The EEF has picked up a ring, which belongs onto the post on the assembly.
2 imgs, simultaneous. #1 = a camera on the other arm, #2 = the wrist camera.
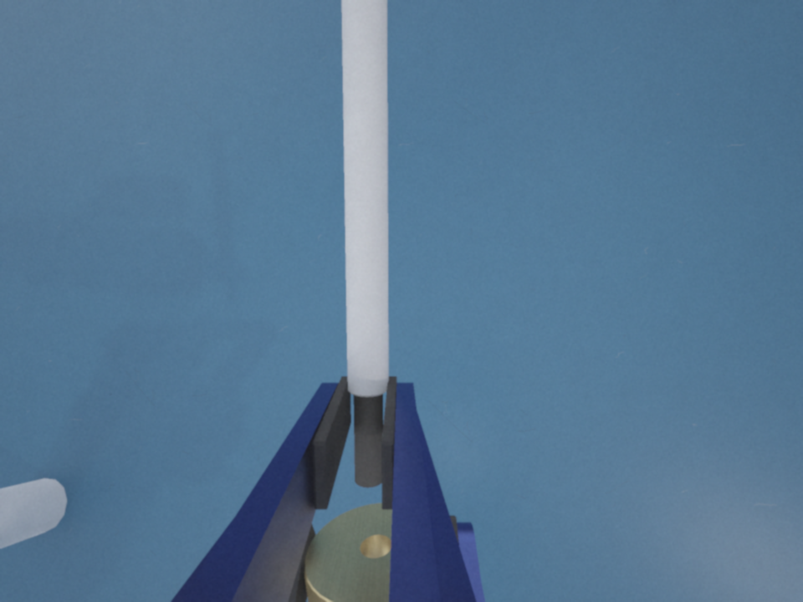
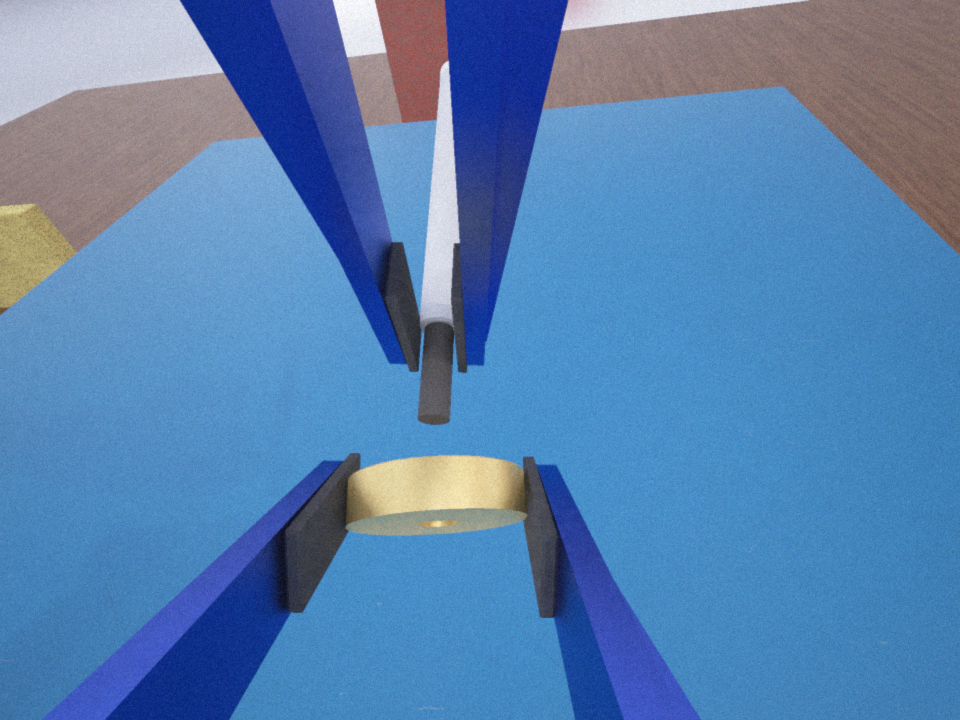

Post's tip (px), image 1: x=369, y=479
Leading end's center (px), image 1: x=376, y=546
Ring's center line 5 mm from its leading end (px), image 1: x=377, y=563
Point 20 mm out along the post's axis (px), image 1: x=369, y=548
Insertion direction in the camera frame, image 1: [0.00, -0.99, -0.11]
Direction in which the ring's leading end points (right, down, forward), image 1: [-0.09, -0.99, -0.12]
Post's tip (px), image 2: x=433, y=419
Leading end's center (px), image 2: x=437, y=477
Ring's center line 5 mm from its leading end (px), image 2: x=437, y=502
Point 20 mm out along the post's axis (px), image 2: x=428, y=507
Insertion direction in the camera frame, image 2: [0.02, -0.90, 0.44]
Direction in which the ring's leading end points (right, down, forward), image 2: [-0.07, -0.90, 0.44]
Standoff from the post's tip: 1.48 cm
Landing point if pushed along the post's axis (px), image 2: x=441, y=411
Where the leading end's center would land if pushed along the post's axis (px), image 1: x=375, y=491
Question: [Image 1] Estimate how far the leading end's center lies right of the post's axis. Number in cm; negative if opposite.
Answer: 0.17
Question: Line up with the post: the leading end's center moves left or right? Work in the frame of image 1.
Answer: Left
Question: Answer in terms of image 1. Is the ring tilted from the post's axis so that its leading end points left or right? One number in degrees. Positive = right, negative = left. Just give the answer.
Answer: -5
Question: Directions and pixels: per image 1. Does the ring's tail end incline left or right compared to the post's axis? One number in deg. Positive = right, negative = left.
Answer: 5
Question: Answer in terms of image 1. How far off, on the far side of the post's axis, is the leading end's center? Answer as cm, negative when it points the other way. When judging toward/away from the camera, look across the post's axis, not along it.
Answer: -0.58
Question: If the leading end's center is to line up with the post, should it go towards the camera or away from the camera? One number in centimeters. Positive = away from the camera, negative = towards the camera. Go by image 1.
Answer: 0.58
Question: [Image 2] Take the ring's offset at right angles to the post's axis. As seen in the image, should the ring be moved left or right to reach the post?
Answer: Left
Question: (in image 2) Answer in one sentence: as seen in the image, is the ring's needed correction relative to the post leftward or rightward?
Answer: Its needed correction is leftward.
